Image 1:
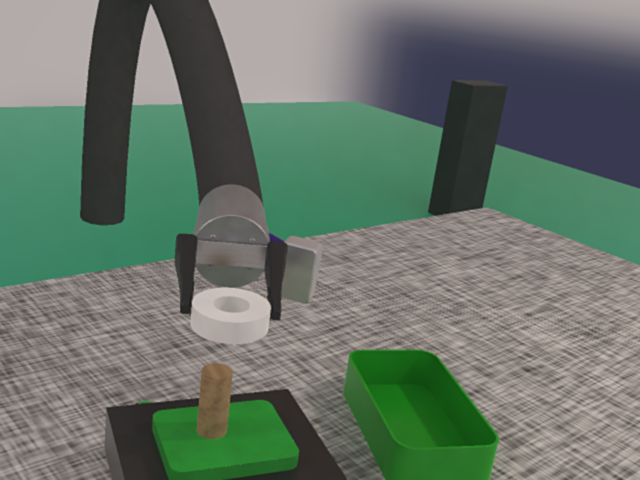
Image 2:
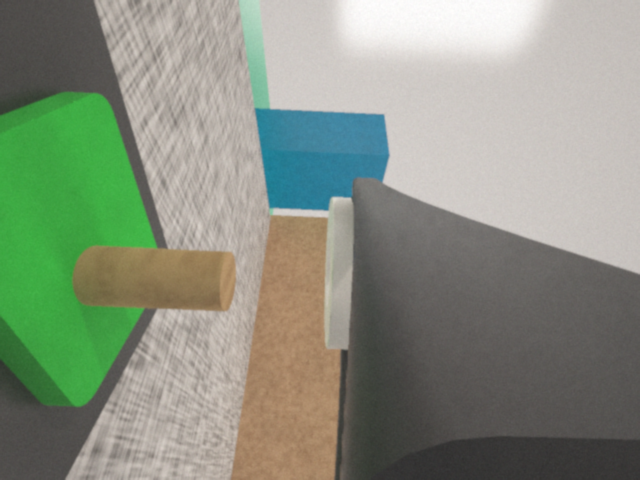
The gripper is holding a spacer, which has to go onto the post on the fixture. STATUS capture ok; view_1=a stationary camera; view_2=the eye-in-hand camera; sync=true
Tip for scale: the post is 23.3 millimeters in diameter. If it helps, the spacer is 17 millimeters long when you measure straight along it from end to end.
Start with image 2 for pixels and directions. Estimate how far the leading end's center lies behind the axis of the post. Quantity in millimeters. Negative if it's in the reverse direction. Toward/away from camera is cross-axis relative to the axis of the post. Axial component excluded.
-2.2
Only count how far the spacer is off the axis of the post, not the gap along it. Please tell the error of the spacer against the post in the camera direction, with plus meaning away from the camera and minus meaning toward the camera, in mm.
-2.2 mm
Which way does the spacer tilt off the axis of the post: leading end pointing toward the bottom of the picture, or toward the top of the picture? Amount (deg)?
1° down
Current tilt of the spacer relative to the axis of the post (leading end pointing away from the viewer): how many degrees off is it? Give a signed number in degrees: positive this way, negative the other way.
-1
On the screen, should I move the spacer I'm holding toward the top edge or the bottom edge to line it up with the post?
bottom
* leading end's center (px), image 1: (229, 325)
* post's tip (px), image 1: (217, 370)
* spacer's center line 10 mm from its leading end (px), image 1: (230, 313)
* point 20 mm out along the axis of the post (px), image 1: (219, 347)
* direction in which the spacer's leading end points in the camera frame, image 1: [-0.13, 0.93, 0.35]
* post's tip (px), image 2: (228, 281)
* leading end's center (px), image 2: (328, 271)
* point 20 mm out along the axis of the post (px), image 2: (279, 283)
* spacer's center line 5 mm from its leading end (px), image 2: (340, 271)
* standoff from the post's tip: 38.8 mm
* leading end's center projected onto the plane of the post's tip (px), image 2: (228, 267)
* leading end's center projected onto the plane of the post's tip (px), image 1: (225, 371)
